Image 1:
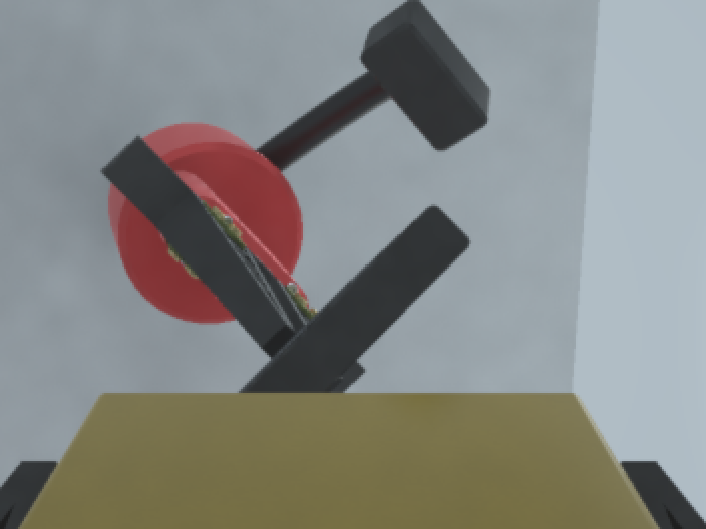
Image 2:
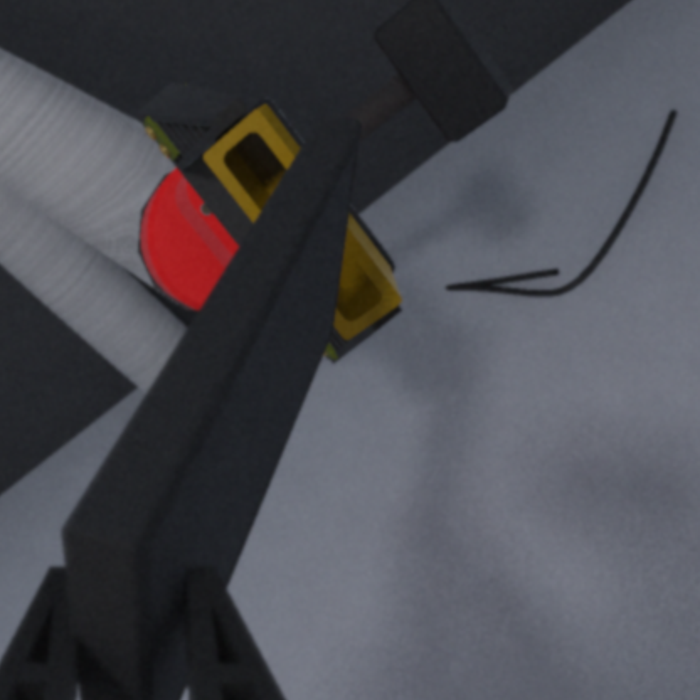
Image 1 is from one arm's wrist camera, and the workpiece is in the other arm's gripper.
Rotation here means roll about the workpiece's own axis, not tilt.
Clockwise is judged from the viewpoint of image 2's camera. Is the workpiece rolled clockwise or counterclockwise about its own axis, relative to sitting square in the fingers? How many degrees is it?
2° counterclockwise
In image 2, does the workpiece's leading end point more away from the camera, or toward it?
away
